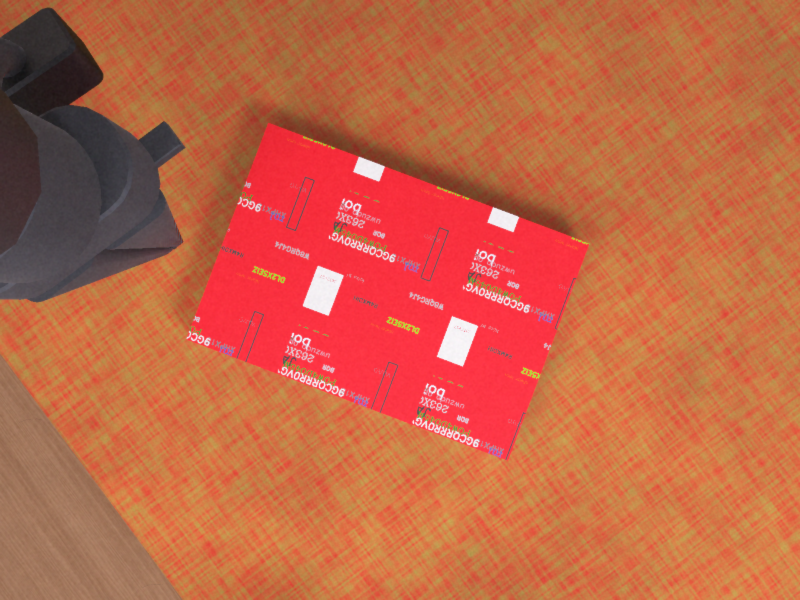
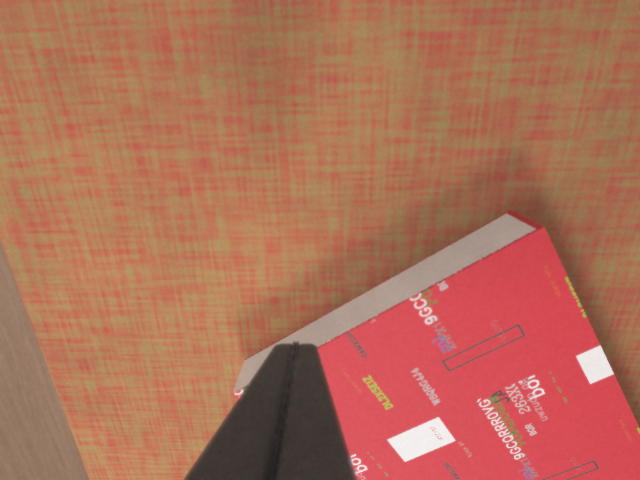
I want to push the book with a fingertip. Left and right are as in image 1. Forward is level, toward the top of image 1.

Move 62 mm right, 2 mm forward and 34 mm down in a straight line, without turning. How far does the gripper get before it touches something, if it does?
About 56 mm
